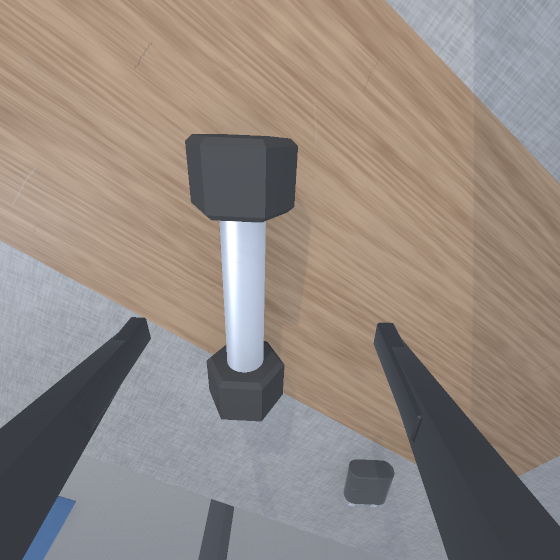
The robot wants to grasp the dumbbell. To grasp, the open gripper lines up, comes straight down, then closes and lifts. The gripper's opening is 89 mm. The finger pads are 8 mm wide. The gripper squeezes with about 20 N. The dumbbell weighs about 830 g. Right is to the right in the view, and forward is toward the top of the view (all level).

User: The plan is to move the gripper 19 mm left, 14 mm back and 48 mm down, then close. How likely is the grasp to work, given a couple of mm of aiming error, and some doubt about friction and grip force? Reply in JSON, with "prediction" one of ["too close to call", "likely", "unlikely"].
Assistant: {"prediction": "unlikely"}

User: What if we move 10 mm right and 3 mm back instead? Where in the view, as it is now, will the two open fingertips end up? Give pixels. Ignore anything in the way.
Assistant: (175, 334) and (399, 339)

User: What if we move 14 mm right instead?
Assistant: (184, 328) and (411, 334)
